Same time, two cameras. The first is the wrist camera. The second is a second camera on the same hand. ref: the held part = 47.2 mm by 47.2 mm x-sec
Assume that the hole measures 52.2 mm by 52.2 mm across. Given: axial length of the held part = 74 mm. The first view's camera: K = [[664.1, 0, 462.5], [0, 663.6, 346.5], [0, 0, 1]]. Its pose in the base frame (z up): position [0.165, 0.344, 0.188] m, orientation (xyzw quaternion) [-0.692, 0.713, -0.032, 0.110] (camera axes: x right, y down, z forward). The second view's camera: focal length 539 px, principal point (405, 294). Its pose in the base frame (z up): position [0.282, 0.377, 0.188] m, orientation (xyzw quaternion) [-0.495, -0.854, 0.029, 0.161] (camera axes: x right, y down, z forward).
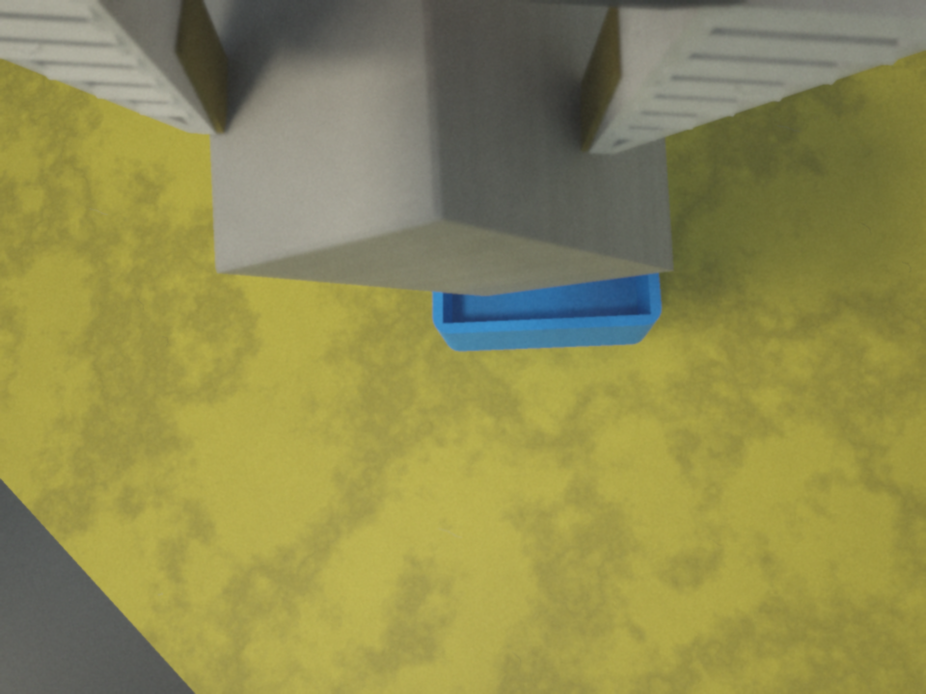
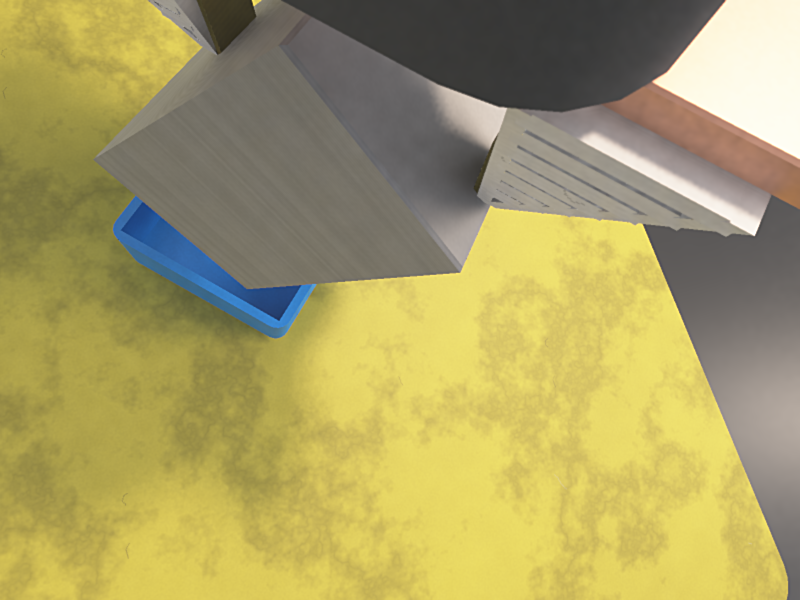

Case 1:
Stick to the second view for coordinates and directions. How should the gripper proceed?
Swing the held part's tail end 30.9° to the left and 13.7° away from the viewer, pivoting on its bottom. Shift the held part 4.6 mm to the right and 3.2 mm toward the viewer. Then guide it straight in.
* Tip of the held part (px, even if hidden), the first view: (565, 181)
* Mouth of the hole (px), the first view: (540, 221)
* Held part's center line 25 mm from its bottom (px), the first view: (502, 157)
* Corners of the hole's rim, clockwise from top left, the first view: (440, 137), (636, 122), (651, 314), (442, 323)
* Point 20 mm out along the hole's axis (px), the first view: (541, 188)
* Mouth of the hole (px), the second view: (249, 206)
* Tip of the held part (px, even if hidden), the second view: (228, 166)
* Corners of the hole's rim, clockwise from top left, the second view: (222, 99), (363, 186), (279, 321), (120, 230)
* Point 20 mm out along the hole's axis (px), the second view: (247, 180)
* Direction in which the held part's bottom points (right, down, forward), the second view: [-0.73, 0.03, 0.68]
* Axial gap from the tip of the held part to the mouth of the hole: 22.7 mm
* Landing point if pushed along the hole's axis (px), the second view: (233, 198)
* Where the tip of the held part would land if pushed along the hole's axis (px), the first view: (562, 219)
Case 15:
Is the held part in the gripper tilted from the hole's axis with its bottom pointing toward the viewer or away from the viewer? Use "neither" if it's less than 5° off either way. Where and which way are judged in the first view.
Away
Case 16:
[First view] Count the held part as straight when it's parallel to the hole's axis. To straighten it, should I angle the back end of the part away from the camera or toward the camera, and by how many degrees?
Away from the camera, 13.5 degrees
